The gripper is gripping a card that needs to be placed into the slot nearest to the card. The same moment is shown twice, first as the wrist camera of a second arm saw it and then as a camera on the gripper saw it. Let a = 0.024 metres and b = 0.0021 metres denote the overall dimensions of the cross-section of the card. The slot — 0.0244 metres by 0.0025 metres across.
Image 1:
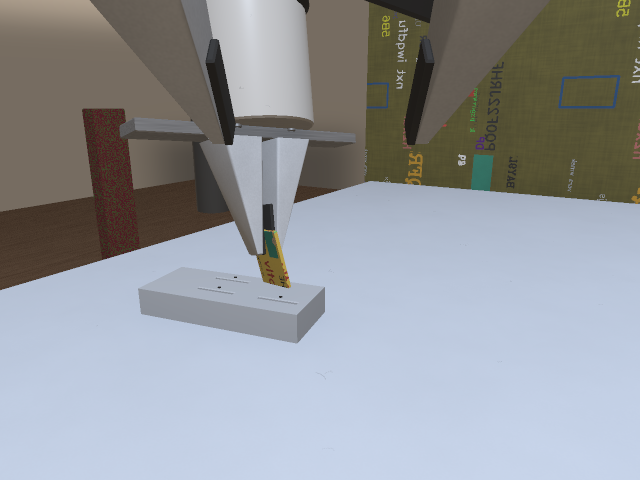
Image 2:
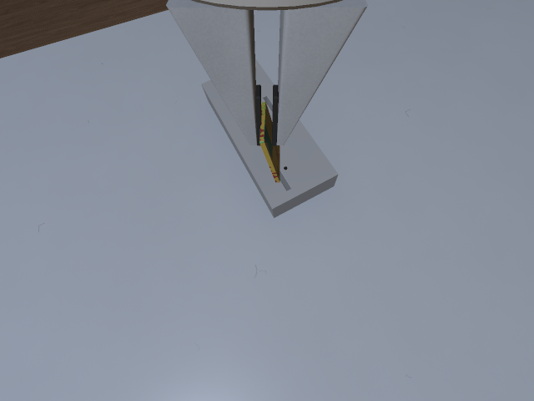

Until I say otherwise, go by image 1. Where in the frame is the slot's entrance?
(277, 300)

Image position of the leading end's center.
(276, 284)

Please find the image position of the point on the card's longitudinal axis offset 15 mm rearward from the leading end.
(270, 259)

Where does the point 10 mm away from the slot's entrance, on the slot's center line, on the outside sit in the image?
(276, 283)

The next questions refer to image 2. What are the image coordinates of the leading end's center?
(277, 164)

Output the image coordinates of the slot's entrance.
(278, 171)

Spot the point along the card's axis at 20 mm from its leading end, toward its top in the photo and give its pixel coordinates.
(269, 139)

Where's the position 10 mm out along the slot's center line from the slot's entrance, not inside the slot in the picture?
(277, 163)

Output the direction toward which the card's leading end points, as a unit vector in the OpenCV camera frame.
[0.24, 0.47, 0.85]

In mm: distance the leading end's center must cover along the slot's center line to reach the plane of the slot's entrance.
9.4 mm

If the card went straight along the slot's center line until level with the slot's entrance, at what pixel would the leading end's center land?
(278, 172)

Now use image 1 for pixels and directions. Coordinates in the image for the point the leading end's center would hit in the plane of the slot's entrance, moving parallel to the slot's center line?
(277, 300)

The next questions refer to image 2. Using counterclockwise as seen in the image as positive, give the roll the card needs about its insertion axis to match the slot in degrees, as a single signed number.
27.8

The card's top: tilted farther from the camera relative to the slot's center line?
Yes

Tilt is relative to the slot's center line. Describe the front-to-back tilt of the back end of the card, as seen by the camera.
Leaning away from the camera

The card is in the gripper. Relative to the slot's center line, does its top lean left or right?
Left

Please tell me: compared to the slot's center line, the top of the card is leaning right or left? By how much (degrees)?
9.0 deg left

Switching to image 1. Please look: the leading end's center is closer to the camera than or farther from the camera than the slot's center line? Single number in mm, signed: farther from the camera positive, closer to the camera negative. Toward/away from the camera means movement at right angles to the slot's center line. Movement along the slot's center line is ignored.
0.0
